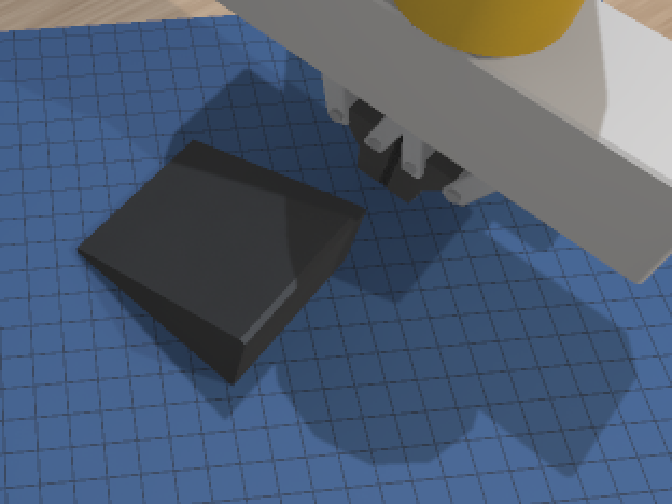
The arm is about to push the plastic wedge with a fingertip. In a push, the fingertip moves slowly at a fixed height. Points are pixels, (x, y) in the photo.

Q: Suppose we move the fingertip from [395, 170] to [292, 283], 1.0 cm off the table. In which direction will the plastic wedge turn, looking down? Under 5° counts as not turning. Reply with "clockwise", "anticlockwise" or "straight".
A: clockwise
